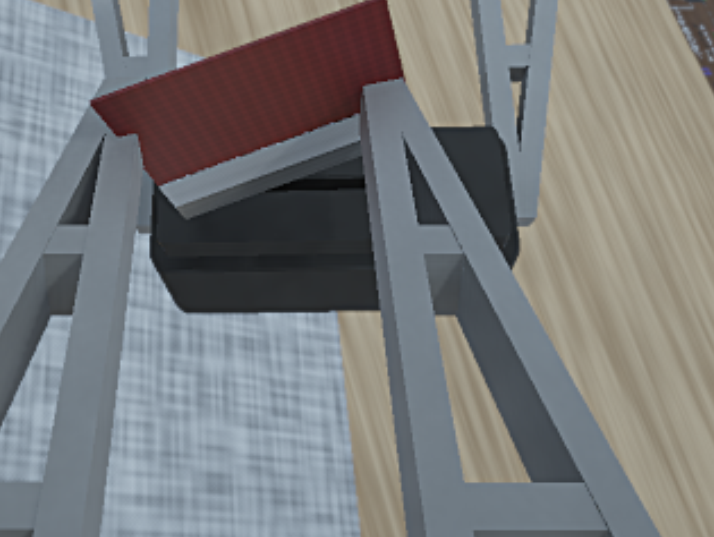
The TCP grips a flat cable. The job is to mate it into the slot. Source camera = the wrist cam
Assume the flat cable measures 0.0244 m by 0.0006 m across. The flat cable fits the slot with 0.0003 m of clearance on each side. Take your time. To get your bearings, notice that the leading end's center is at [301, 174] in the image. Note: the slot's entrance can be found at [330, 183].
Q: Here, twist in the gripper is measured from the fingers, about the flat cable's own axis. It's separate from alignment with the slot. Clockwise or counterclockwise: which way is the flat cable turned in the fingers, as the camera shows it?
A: counterclockwise
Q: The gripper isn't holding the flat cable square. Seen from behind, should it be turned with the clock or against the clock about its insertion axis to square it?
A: It should be turned with the clock.
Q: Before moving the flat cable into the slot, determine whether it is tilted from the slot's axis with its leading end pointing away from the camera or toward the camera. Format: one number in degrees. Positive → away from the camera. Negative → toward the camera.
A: -1
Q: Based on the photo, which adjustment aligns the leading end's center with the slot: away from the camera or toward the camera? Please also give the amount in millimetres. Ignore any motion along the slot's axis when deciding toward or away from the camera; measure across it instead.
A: toward, 0.1 mm
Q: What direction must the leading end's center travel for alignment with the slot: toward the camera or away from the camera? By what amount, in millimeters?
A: toward, 0.1 mm
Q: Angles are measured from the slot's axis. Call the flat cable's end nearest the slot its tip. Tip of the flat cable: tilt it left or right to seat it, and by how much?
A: Left by 7°
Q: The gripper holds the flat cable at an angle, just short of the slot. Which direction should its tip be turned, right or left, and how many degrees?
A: Left, 7 degrees
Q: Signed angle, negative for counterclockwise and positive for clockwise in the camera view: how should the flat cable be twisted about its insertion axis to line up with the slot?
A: 16°
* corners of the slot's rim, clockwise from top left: [207, 180], [454, 175], [455, 186], [207, 191]
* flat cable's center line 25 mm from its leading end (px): [250, 73]
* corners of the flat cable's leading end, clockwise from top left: [189, 212], [411, 131], [413, 136], [190, 217]
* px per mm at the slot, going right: 9.9
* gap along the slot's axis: 2.9 mm
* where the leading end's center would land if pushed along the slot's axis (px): [302, 184]
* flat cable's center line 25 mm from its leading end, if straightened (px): [289, 72]
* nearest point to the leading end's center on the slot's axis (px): [329, 173]
